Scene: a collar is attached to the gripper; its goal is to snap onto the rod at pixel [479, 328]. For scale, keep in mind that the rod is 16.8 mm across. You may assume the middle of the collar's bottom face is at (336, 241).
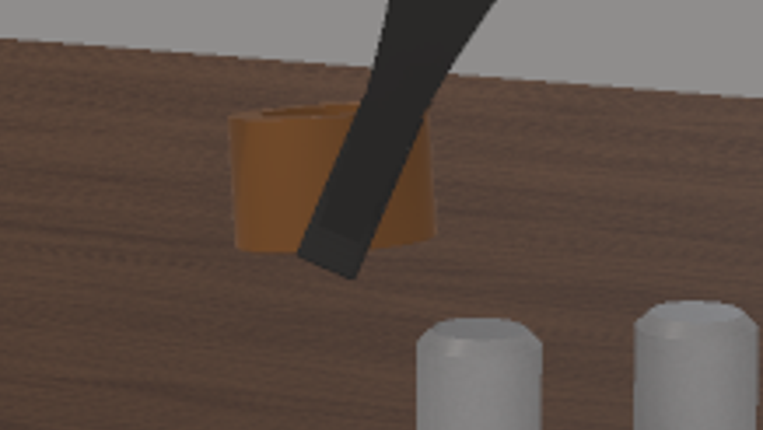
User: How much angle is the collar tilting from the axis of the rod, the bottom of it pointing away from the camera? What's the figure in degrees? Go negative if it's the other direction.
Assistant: -6
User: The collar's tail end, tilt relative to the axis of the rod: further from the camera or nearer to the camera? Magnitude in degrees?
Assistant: Further, 6°
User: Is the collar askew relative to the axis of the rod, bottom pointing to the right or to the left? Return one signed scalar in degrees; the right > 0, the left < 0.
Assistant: 4
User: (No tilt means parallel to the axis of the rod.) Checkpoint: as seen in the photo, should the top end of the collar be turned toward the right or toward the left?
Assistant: right
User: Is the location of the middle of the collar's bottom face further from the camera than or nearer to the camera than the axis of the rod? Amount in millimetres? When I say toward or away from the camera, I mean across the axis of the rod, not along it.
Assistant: Further, 34.0 mm
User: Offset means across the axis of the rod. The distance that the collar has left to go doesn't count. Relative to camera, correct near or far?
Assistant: Near
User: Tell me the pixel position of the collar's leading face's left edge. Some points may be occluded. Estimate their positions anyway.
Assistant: (235, 247)
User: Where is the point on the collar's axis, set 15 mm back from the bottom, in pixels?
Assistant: (329, 137)
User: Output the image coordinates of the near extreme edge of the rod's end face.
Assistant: (480, 340)
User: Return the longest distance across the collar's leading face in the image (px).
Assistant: 201 px
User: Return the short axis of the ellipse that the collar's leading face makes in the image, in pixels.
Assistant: 21 px
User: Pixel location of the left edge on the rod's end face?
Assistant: (432, 328)
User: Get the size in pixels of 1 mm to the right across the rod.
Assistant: 7.4
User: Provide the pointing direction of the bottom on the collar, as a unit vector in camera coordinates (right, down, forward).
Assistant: [0.06, 1.00, 0.02]
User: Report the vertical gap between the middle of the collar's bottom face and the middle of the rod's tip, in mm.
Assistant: 4.4 mm
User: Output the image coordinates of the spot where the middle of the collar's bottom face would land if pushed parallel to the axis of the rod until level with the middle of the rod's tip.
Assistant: (336, 271)
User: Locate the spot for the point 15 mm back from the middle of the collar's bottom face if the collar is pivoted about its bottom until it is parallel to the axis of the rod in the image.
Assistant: (335, 139)
